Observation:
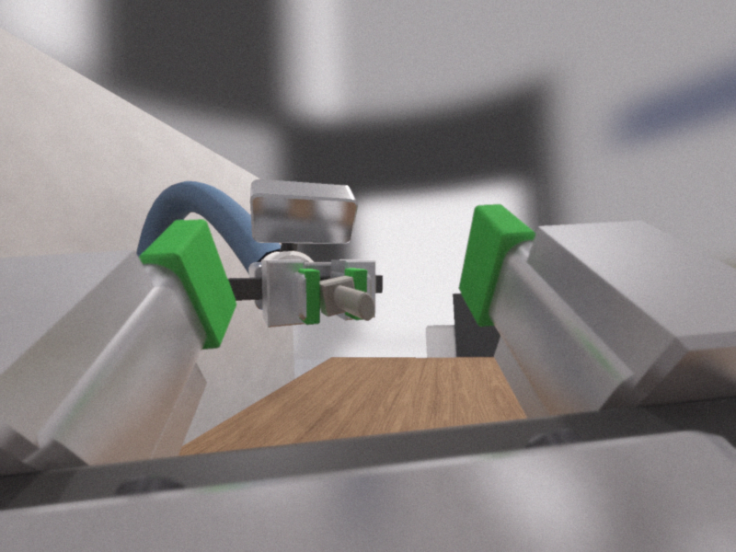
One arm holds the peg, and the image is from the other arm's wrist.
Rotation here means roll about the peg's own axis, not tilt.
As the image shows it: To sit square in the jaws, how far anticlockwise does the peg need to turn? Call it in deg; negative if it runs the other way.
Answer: -11
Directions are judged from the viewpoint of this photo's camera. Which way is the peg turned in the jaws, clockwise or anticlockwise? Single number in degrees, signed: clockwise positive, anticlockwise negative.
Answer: -11
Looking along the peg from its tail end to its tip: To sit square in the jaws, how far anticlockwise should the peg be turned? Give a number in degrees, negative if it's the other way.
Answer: 11
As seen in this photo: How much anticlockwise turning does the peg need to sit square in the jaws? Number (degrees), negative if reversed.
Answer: -11
